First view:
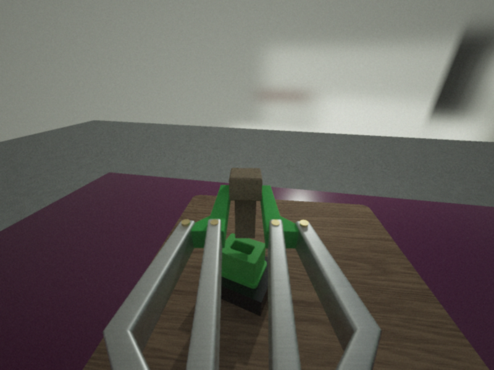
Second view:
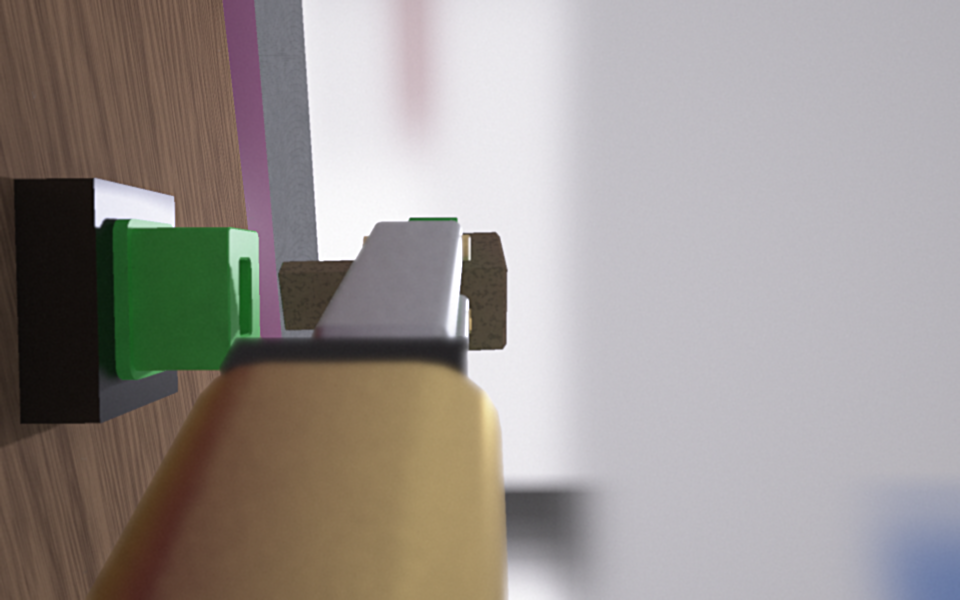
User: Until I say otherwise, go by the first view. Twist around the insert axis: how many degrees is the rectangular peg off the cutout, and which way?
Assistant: 24°, counterclockwise

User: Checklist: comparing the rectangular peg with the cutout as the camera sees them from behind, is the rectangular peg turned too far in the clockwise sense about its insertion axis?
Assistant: No

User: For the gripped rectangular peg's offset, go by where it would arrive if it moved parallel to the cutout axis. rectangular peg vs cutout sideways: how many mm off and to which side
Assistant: 2.1 mm, right

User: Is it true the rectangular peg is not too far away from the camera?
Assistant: No

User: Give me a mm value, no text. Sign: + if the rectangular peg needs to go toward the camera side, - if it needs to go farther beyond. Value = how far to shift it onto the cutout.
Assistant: 4.7

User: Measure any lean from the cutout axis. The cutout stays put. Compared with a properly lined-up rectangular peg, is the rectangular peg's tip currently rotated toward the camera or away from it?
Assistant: The tip is rotated 4° toward the camera.
